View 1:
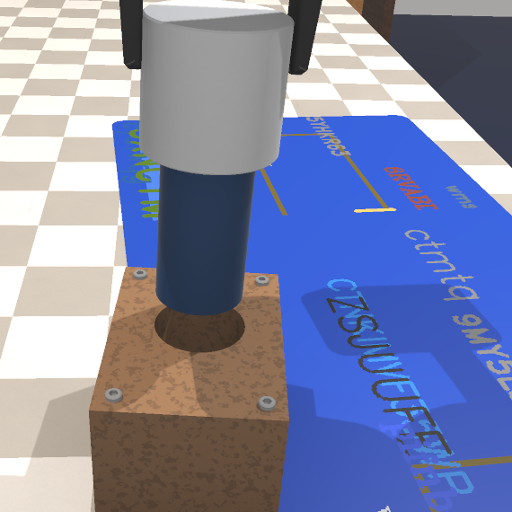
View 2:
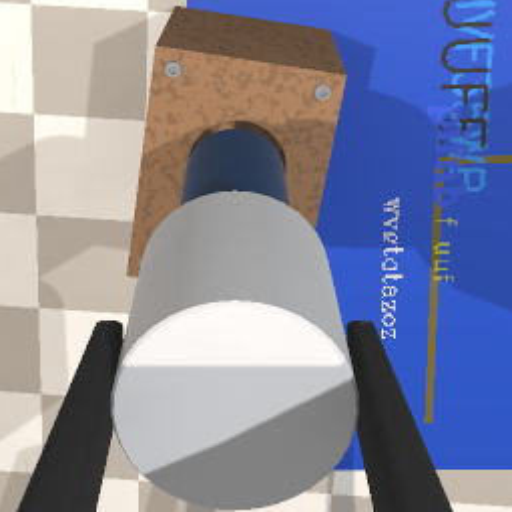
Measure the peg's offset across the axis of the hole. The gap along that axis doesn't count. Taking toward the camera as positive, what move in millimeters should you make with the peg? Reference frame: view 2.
-2.6 mm

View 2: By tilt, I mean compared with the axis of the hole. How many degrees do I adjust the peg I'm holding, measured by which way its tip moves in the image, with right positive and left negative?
2°

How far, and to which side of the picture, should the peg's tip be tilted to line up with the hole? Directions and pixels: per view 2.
2° to the right
